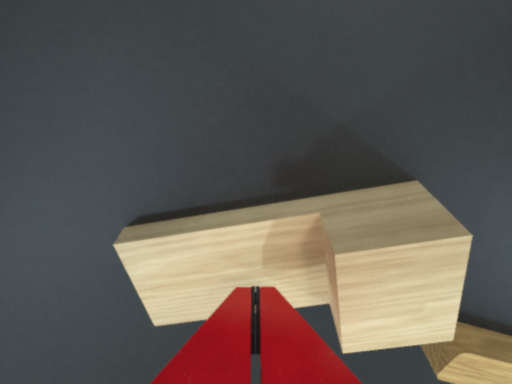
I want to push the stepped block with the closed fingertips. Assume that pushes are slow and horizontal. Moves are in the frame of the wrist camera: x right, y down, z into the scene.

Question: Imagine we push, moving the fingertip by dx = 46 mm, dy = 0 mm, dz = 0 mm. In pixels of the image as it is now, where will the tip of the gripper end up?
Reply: (363, 295)

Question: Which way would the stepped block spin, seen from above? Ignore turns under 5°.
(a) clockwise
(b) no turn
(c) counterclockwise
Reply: b
